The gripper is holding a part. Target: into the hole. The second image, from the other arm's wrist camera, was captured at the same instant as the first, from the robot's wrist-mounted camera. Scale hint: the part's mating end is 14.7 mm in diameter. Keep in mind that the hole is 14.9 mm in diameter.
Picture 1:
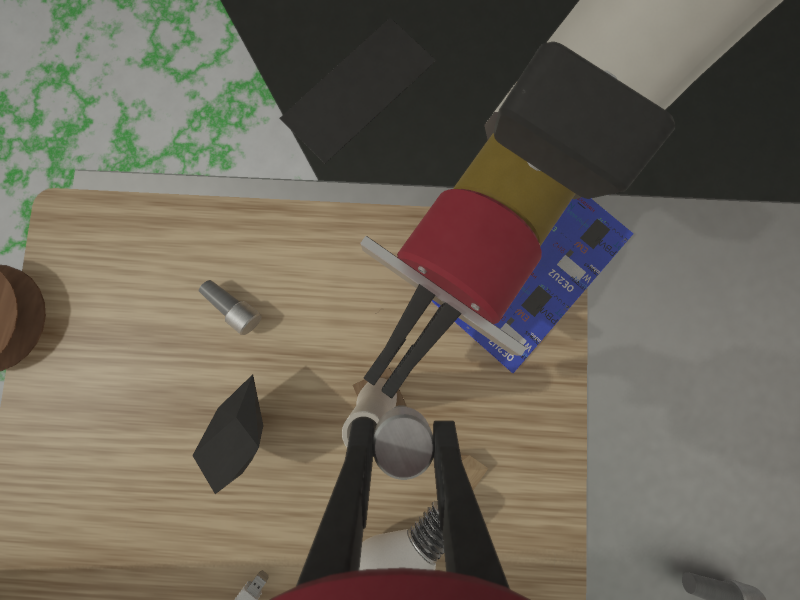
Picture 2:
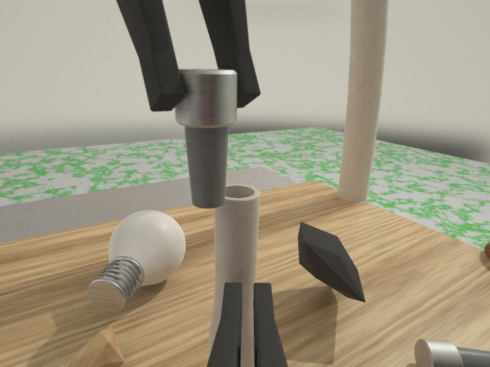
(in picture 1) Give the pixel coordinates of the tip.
(401, 419)
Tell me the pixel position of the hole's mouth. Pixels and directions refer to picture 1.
(363, 433)
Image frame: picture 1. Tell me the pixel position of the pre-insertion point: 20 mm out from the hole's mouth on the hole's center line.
(357, 446)
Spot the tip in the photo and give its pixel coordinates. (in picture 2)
(208, 201)
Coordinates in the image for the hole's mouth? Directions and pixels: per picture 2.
(237, 191)
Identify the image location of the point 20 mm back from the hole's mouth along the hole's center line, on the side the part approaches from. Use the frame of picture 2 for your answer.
(238, 145)
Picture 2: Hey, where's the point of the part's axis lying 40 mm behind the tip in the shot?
(205, 91)
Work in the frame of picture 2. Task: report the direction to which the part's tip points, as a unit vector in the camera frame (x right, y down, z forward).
[-0.02, 0.93, 0.37]
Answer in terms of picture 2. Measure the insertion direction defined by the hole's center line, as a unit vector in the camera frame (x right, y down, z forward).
[-0.03, 0.94, 0.34]
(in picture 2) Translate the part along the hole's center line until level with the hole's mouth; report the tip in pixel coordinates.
(208, 205)
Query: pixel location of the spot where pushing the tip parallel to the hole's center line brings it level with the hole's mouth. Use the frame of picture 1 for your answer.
(401, 418)
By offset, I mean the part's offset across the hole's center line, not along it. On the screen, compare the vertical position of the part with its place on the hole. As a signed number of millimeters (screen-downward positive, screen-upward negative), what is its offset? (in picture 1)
-7 mm
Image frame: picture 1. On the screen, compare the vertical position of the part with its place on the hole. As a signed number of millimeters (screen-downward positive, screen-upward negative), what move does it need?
+7 mm
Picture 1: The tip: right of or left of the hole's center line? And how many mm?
right, 17 mm
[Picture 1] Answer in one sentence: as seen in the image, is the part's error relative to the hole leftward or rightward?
Its error is rightward.
